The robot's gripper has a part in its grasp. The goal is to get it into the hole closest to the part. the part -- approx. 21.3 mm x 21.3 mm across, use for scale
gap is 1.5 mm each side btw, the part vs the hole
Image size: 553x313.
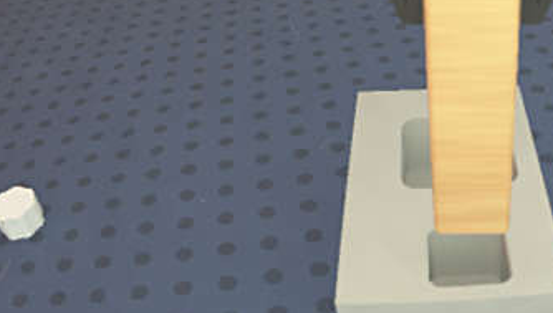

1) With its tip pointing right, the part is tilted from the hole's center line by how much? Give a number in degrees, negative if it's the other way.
0.0

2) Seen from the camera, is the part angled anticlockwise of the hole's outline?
No

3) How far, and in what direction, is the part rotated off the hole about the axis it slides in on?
4.7 degrees clockwise

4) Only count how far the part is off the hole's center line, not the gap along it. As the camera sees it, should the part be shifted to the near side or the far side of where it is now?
the near side

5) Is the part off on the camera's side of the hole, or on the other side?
the other side

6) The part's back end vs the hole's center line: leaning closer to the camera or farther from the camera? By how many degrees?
0.0°

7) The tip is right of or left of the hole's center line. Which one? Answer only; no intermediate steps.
Right

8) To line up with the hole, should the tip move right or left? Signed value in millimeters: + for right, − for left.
-1.3

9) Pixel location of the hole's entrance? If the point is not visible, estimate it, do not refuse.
(467,253)

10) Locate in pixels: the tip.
(471,209)

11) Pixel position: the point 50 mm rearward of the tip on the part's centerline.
(471,67)

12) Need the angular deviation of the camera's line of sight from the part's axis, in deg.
45.0°

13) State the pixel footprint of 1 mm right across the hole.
3.3

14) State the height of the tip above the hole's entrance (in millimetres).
15.6 mm

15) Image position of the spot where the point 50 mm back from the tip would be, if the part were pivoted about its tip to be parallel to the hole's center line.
(471,67)

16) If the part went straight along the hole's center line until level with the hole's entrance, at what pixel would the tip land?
(471,244)
